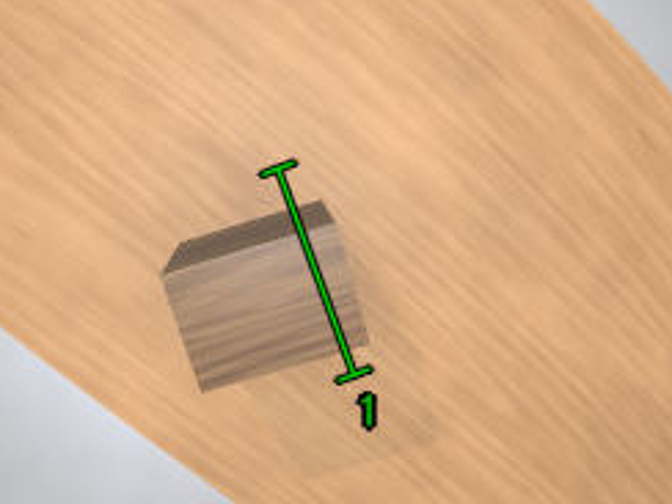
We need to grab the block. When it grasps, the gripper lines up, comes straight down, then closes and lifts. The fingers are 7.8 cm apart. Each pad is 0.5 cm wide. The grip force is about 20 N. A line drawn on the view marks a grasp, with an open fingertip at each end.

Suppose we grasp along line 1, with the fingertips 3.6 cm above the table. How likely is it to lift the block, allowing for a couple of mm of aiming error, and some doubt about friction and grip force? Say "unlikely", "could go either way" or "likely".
likely
